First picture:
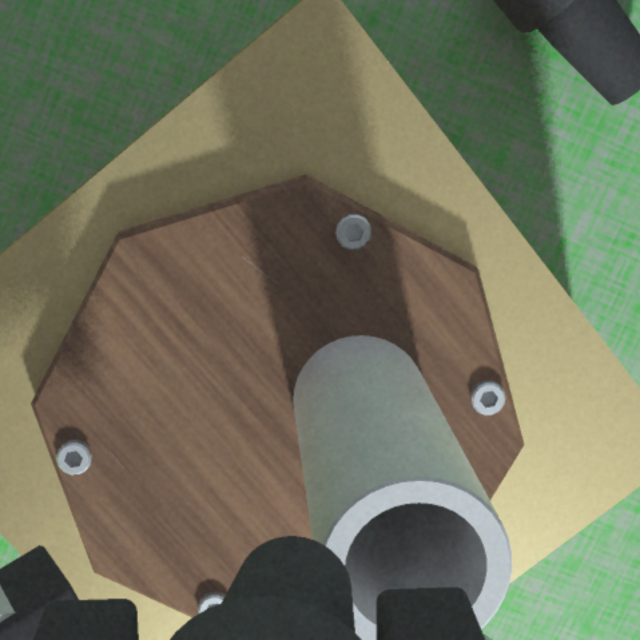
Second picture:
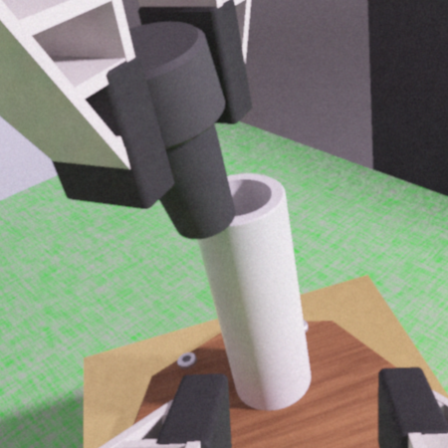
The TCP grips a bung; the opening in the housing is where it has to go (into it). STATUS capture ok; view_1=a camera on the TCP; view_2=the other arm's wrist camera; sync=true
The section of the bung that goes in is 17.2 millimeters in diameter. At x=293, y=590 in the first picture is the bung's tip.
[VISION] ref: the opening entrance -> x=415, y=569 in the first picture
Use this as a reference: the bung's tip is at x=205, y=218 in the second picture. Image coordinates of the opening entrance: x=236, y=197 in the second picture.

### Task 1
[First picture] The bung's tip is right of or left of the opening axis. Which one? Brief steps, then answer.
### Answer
Tip at x=293, y=590, opening at x=415, y=569
Gap along the axis ≈ 3.8 mm
Pushed straight in, it lands at x=292, y=576
Its miss has a component of 122.1 px left
Scale that way ≈ 8.05 px/mm
Offset = 122.1 / 8.05 = 15.2 mm
Answer: left
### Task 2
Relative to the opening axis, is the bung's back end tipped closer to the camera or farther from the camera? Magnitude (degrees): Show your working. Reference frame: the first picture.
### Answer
Tip at x=293, y=590
10 mm back along its center line: x=285, y=629
If it were straight, that would be at x=297, y=631
The difference has a component of 4.8 px closer to the camera
At about 8.08 px/mm, that's 4.8 / 8.08 = 0.6 mm
Its back end leans asin(0.6 / 10) = 3° that way, so its tip points farther from the camera
Answer: closer, 3 degrees
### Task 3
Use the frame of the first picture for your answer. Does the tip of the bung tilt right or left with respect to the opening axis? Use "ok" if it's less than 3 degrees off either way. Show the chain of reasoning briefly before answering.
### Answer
Tip at x=293, y=590
10 mm back along its center line: x=285, y=629
If it were straight, that would be at x=297, y=631
The difference has a component of 11.2 px left
At about 8.91 px/mm, that's 11.2 / 8.91 = 1.3 mm
Its back end leans asin(1.3 / 10) = 7° that way, so its tip points right
Answer: right
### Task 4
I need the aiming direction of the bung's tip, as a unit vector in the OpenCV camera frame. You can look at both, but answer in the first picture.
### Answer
[0.09, -0.21, 0.97]
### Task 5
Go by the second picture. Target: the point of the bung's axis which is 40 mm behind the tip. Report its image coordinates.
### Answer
x=140, y=53
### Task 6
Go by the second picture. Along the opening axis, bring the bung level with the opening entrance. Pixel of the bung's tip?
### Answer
x=209, y=232
